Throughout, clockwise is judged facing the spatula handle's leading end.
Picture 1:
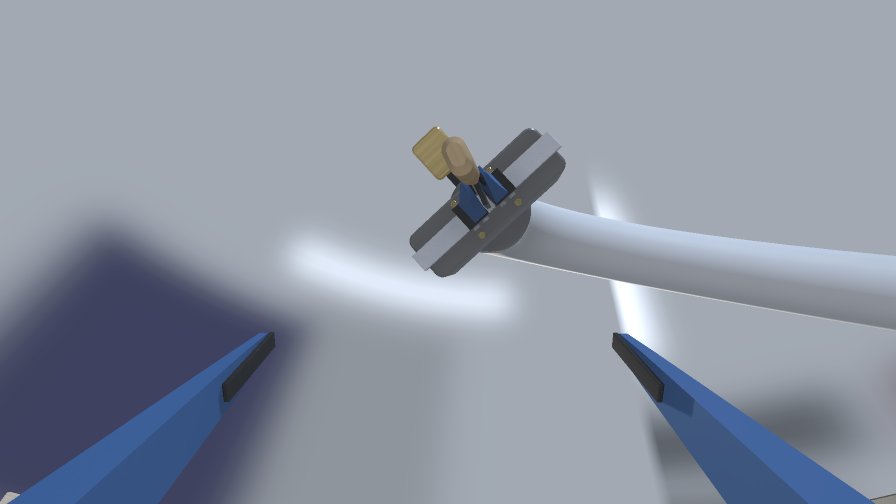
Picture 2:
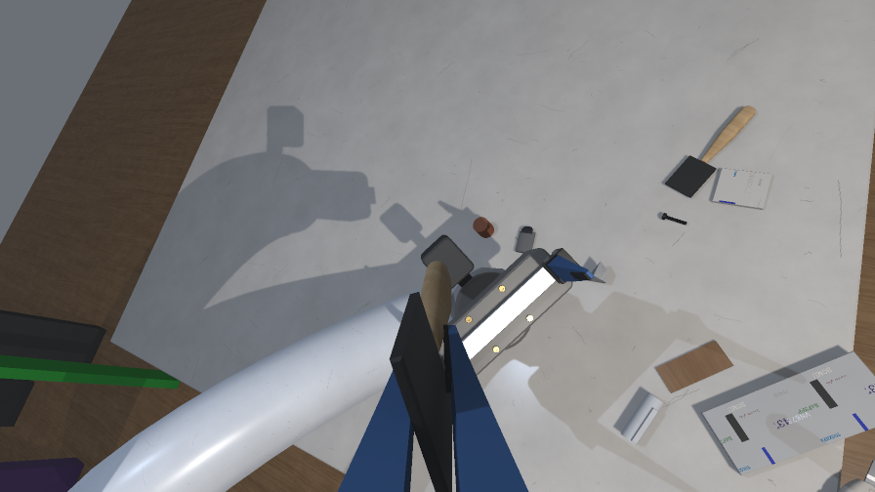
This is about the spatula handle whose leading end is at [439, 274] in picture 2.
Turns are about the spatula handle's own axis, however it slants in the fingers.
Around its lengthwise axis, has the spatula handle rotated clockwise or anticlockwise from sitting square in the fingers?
Clockwise
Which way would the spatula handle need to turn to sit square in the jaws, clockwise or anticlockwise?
Anticlockwise
